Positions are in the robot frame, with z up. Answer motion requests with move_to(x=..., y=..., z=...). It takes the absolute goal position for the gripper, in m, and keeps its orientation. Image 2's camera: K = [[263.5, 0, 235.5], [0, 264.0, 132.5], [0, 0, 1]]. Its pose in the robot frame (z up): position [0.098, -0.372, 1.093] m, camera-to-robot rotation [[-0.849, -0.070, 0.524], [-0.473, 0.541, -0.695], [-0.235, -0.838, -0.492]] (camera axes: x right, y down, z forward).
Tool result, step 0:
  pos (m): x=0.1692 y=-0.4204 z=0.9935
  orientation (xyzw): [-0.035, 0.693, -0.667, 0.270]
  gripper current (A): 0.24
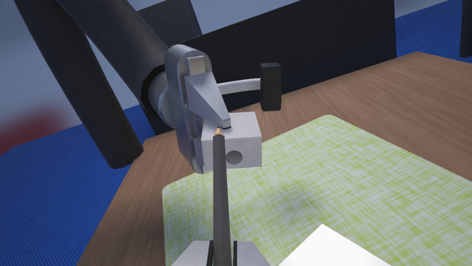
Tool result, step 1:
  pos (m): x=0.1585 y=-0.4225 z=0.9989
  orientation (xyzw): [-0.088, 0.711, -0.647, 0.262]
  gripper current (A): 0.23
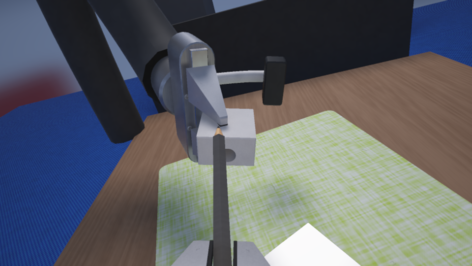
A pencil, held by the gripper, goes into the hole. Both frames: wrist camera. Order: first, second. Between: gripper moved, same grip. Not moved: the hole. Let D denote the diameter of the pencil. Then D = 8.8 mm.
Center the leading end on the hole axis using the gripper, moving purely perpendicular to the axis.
move_to(x=0.1595, y=-0.4228, z=0.9711)

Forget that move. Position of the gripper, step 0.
x=0.1692 y=-0.4204 z=0.9935
